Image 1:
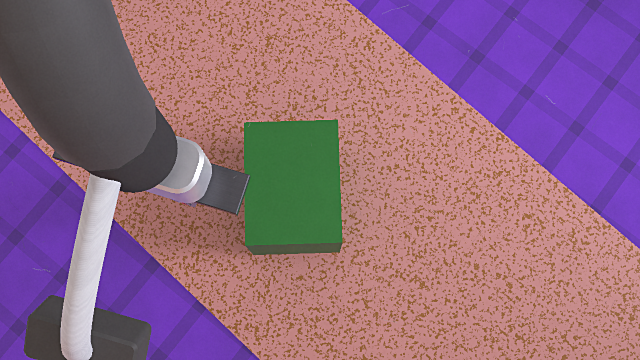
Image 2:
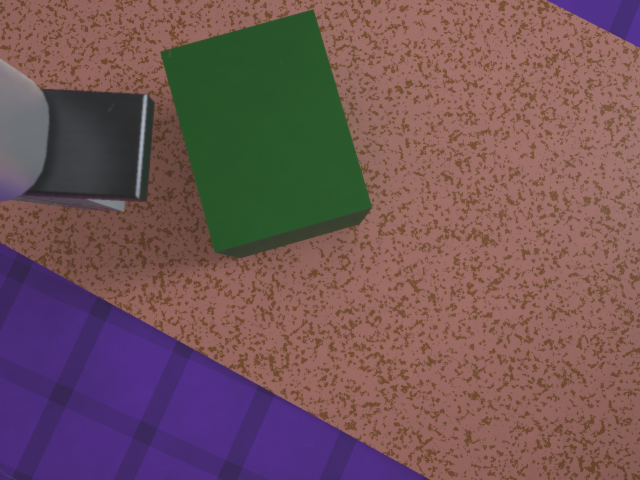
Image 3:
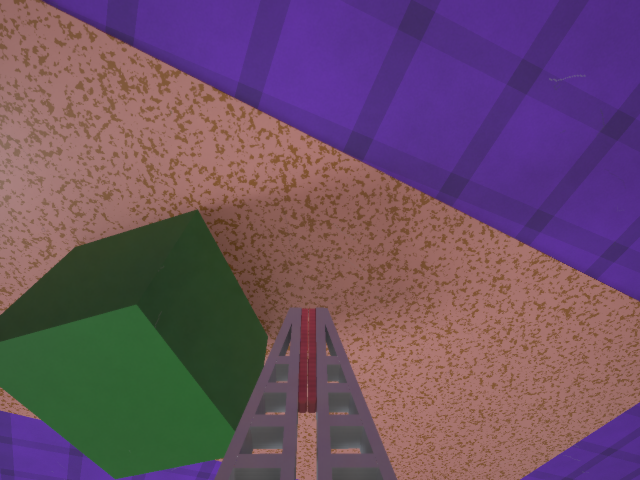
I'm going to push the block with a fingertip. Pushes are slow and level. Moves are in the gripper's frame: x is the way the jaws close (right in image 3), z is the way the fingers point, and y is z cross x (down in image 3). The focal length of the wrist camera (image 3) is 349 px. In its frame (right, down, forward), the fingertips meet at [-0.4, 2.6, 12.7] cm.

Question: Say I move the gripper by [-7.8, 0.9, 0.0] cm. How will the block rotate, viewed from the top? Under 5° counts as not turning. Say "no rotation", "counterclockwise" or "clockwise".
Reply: counterclockwise

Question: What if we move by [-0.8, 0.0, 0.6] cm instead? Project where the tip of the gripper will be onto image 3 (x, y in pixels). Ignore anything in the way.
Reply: [288, 301]

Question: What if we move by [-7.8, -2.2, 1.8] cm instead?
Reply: [98, 233]

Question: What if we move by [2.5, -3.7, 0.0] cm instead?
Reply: [391, 223]

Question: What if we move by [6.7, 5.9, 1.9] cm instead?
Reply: [441, 375]

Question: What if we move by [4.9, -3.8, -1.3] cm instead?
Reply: [483, 246]

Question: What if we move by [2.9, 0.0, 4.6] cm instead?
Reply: [370, 247]

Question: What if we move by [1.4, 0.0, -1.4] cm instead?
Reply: [350, 341]

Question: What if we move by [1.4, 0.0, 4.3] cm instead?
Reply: [339, 249]
